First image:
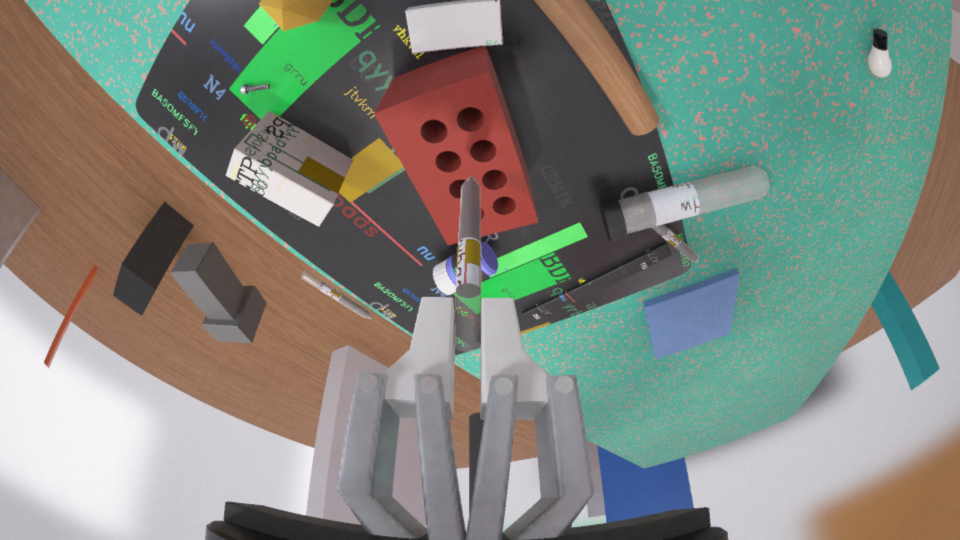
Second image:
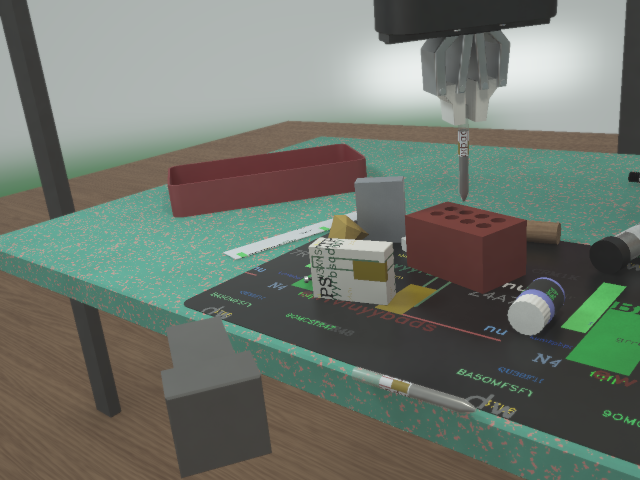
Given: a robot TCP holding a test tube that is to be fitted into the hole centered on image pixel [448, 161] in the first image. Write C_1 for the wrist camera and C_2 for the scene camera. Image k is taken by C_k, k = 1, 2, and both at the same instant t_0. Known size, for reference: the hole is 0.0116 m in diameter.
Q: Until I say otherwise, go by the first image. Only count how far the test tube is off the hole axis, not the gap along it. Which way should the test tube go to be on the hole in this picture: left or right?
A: left
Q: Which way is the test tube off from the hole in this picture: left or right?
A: right
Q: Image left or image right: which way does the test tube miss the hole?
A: Image right
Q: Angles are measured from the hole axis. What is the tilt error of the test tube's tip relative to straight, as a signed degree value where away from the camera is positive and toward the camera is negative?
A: -3°
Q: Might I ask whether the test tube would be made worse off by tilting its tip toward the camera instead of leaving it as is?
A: Yes
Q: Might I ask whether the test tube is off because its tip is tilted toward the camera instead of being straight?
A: Yes
